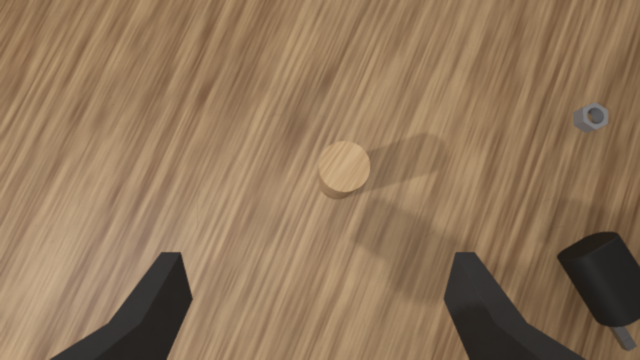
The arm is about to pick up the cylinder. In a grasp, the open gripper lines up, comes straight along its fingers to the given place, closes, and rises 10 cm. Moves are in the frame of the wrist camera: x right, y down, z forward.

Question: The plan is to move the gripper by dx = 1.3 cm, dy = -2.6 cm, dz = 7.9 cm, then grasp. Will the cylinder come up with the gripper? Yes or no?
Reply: Yes

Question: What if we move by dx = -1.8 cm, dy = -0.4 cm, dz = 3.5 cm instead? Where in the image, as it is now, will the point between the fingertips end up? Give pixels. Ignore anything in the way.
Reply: (280, 244)

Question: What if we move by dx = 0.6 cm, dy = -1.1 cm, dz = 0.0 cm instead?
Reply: (335, 246)
